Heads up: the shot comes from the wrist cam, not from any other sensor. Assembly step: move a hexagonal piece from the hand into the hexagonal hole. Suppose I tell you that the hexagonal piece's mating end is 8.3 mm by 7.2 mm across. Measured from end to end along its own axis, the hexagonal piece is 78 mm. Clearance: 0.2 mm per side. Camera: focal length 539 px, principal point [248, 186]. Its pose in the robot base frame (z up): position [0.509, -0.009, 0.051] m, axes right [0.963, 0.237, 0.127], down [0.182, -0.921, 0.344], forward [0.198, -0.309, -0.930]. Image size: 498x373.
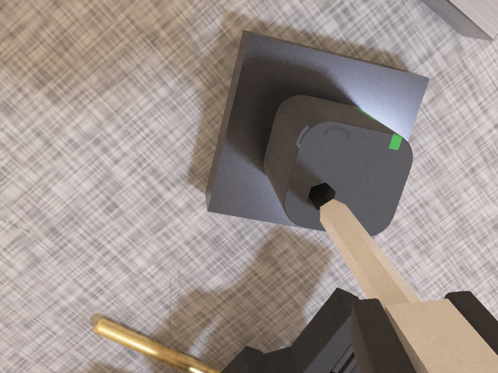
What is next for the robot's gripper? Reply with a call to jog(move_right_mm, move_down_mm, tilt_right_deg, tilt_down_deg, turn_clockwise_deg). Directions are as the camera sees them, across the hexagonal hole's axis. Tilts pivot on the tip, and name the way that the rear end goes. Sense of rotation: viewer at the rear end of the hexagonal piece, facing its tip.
jog(-1.5, -2.1, 0, 0, 16)
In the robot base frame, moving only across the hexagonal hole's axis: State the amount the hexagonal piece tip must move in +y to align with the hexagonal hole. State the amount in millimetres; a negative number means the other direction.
1.7
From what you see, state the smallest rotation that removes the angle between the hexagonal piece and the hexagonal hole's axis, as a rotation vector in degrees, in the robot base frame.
[0, 0, 0]
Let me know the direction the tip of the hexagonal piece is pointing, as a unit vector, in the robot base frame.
[0.00, 0.00, -1.00]
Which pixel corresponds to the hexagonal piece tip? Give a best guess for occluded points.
[332, 212]
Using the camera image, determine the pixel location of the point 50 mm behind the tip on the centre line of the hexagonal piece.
[404, 314]
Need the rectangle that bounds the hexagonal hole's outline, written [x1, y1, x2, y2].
[307, 183, 335, 209]
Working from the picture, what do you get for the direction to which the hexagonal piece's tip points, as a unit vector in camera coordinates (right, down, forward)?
[-0.13, -0.34, 0.93]
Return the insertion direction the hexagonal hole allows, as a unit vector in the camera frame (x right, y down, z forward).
[-0.13, -0.34, 0.93]
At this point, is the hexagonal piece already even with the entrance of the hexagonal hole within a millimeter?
No
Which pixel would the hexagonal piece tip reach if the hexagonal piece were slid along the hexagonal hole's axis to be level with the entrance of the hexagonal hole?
[326, 203]
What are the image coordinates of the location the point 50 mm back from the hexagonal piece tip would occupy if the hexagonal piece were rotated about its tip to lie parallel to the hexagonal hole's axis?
[404, 314]
